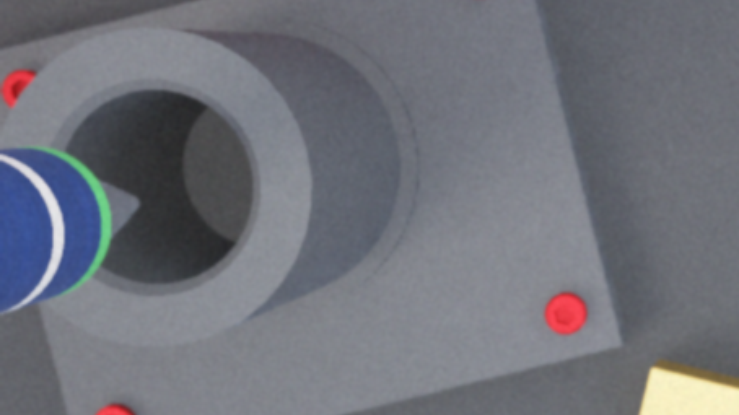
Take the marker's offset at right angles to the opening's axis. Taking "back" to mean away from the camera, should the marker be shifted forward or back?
forward
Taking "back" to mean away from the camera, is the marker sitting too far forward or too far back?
too far back
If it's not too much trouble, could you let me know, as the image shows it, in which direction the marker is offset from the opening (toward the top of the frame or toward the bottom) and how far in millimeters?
Toward the bottom of the frame, 1 mm
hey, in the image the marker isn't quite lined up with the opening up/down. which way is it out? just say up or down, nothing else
down
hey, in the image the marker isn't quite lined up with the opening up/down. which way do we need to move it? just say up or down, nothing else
up
